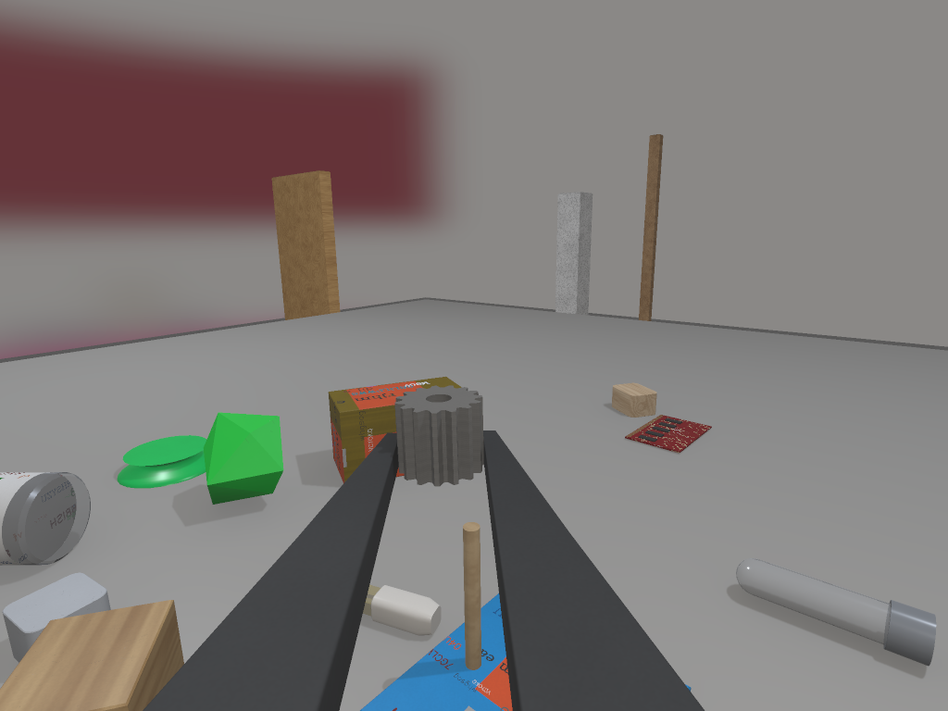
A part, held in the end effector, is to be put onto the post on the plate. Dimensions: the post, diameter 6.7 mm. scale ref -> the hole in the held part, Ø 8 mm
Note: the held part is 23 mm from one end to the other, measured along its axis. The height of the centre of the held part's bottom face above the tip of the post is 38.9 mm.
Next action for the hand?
Move the part 1.00 cm right and 2.77 cm away from the camera. Then push it straight on.
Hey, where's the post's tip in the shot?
[471, 526]
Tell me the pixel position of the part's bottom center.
[441, 466]
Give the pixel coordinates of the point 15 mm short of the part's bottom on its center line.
[439, 421]
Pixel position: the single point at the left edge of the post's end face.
[462, 526]
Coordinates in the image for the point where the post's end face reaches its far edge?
[471, 521]
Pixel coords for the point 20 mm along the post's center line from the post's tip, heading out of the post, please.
[470, 479]
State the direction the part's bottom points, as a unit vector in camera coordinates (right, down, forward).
[0.03, 0.97, 0.22]
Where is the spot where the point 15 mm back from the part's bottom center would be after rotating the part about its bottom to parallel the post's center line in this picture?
[440, 421]
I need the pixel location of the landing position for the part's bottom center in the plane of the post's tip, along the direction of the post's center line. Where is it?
[444, 573]
